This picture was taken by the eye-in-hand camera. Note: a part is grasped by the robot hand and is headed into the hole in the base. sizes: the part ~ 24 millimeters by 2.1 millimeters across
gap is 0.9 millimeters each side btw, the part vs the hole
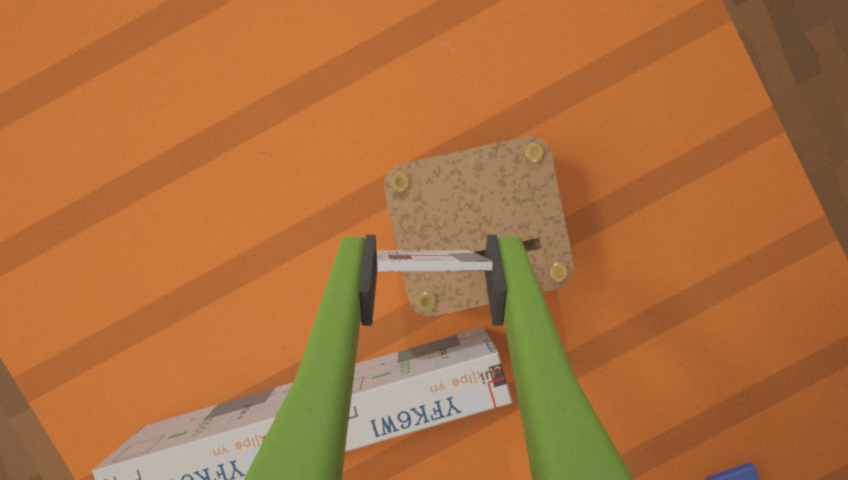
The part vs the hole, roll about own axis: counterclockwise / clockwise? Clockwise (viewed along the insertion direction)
Clockwise

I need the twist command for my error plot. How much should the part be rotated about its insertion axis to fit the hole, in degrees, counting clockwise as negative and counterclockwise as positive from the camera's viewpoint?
12°

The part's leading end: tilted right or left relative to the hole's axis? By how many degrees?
3° left

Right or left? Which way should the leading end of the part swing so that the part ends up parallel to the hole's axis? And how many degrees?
3° right

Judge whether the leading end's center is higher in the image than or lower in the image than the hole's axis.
Higher

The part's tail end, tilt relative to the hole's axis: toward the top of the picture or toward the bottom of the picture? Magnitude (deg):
1° up
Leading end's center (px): (422, 254)
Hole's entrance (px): (502, 251)
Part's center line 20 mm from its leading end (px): (430, 261)
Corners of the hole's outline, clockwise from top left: (462, 254), (539, 237), (541, 248), (464, 265)
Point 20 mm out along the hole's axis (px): (512, 257)
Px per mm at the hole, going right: 3.1
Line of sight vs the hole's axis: 10°

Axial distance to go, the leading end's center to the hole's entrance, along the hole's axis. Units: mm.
Unclear when looking along the axis: roughly 22 to 43 mm. A side view would help.
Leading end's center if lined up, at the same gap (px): (524, 263)
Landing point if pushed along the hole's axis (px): (420, 243)
